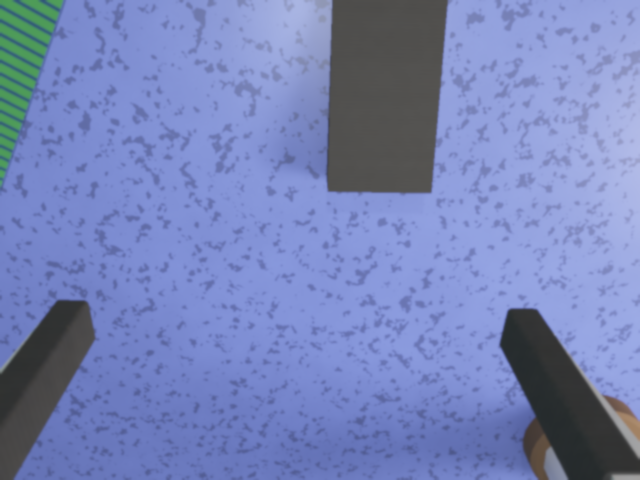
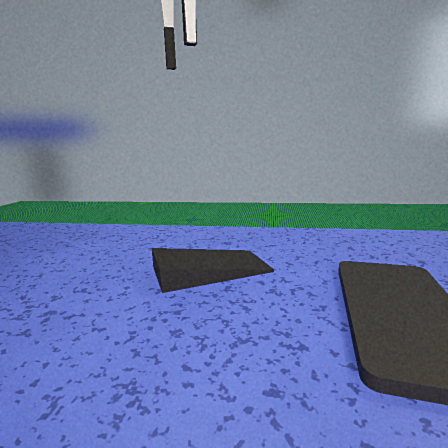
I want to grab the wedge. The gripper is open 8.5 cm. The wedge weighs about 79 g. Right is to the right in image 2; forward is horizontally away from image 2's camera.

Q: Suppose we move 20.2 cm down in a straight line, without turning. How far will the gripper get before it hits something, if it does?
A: About 19.3 cm
